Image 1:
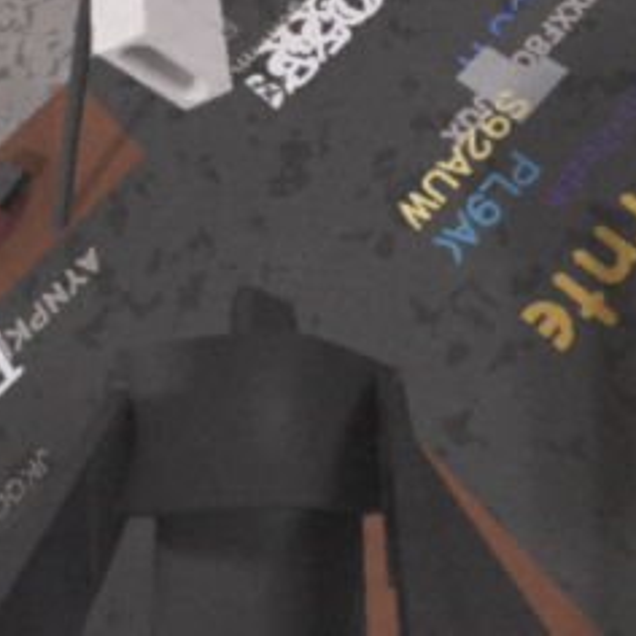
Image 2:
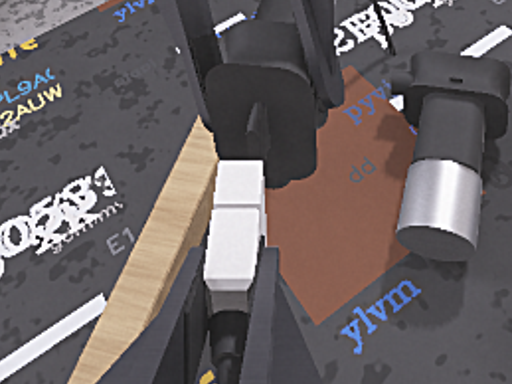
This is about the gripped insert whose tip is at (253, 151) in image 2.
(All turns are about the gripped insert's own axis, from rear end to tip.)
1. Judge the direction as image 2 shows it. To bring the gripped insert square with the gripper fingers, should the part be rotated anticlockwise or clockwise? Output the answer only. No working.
anticlockwise
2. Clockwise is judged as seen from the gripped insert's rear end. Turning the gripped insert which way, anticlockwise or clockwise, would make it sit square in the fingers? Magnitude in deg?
clockwise, 23 degrees
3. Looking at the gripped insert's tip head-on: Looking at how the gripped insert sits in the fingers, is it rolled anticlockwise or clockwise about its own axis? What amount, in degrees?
clockwise, 23 degrees
